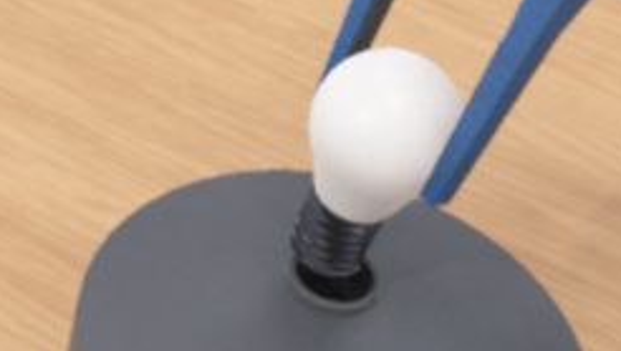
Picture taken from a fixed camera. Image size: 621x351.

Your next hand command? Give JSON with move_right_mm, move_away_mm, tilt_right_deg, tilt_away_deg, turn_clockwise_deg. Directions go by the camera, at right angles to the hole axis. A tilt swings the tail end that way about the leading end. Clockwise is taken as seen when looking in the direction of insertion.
{"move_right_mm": 3.5, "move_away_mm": -2.0, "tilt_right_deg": -7, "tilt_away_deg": 1, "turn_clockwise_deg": 0}
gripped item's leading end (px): (325, 249)
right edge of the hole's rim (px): (374, 285)
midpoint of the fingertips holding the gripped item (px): (378, 150)
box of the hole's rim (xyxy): [295, 245, 374, 302]
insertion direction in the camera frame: [-0.25, 0.79, 0.56]
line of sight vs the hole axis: 49°
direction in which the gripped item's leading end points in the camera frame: [-0.36, 0.74, 0.56]
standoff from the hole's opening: 3.9 mm
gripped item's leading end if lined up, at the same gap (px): (339, 260)
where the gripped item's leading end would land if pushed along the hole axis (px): (321, 262)
